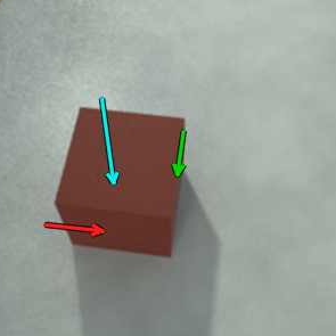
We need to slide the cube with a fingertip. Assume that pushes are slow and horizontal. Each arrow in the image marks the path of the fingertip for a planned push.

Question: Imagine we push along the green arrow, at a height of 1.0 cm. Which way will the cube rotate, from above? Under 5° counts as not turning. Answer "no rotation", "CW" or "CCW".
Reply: CW
